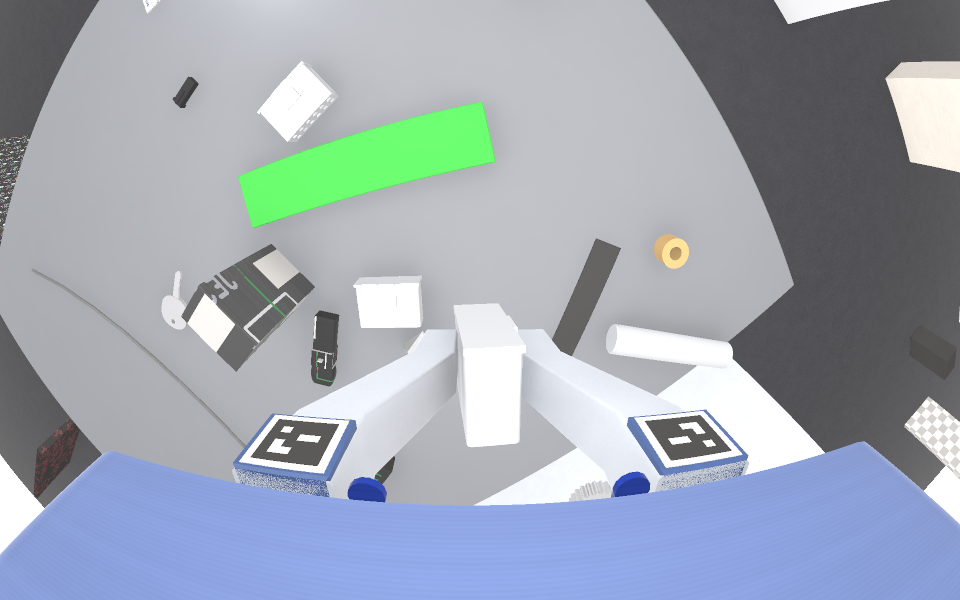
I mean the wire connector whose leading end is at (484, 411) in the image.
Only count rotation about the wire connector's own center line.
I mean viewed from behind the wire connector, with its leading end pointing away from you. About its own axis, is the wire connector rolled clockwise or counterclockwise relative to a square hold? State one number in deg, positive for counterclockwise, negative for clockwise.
6
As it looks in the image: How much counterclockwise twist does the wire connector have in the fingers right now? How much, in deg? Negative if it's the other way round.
6
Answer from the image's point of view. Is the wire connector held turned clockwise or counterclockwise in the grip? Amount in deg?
counterclockwise, 6°
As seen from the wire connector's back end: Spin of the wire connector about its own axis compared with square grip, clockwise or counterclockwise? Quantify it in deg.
counterclockwise, 6°
